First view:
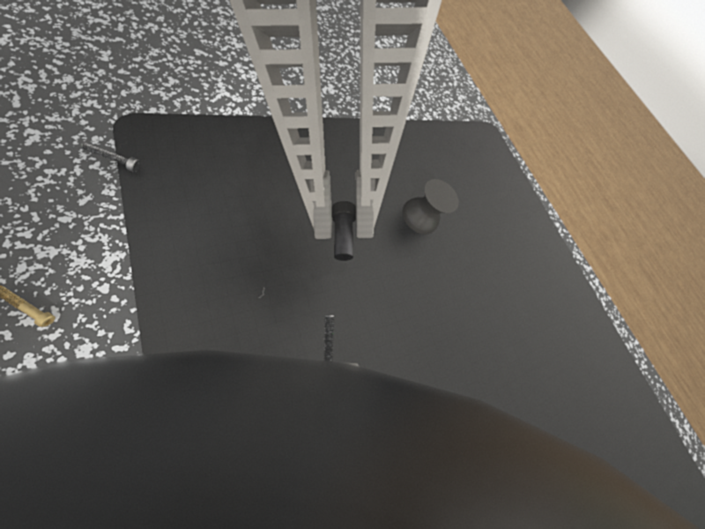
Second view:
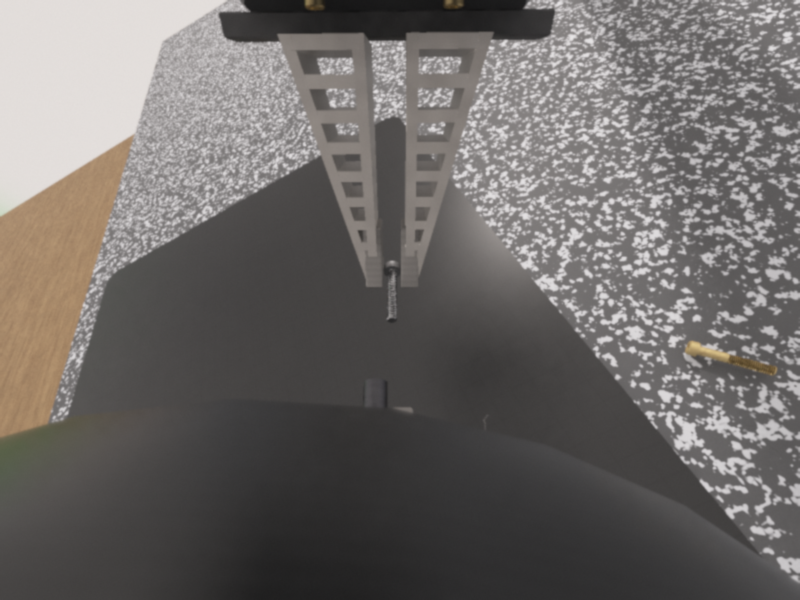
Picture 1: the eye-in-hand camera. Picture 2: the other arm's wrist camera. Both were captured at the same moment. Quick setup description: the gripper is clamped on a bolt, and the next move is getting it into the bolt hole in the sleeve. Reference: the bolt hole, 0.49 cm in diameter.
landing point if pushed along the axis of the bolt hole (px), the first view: [330, 257]
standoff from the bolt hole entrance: 24.4 mm
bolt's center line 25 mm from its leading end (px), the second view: [392, 271]
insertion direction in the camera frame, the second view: [0.01, 0.83, -0.56]
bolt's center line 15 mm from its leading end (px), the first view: [328, 357]
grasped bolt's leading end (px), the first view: [329, 315]
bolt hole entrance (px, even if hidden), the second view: [375, 382]
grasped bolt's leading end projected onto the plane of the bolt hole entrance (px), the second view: [391, 382]
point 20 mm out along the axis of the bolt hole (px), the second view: [377, 330]
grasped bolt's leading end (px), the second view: [391, 320]
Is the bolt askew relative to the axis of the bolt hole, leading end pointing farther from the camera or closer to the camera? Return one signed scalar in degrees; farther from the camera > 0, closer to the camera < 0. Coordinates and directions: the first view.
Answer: -4
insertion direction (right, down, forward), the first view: [-0.01, -0.93, 0.37]
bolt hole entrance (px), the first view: [343, 257]
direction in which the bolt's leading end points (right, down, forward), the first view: [0.00, -0.95, 0.31]
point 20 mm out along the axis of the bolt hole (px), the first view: [343, 304]
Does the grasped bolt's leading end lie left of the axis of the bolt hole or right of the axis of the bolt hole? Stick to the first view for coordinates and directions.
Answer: left
